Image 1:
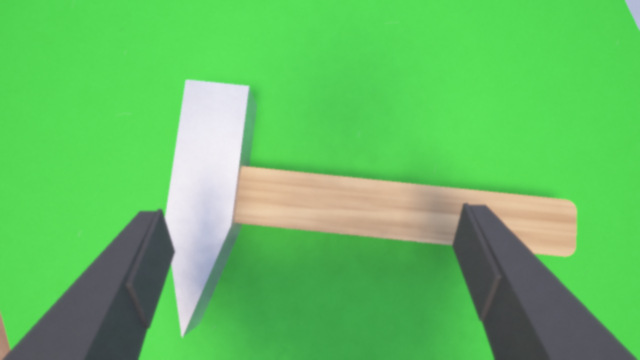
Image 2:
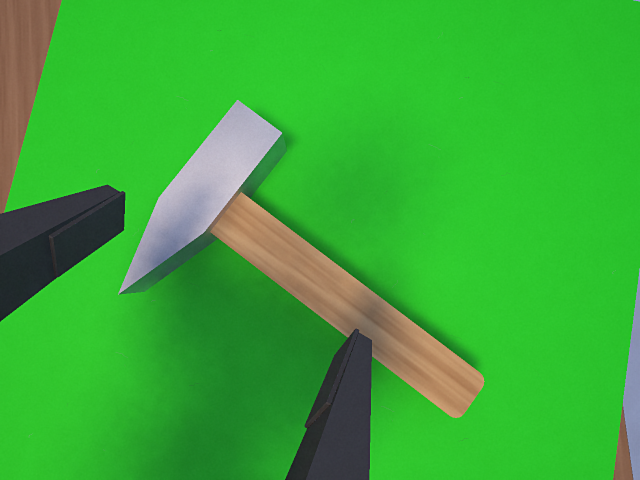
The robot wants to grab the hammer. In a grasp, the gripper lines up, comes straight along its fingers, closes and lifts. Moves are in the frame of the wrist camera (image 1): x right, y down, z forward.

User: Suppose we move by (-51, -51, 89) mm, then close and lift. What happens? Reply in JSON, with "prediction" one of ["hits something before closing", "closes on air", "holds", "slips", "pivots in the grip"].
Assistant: {"prediction": "holds"}

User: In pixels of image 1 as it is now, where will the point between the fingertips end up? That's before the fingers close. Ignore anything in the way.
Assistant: (214, 105)

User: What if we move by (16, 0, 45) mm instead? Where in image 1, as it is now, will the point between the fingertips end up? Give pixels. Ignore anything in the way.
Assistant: (355, 214)

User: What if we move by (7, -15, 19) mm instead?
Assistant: (334, 175)
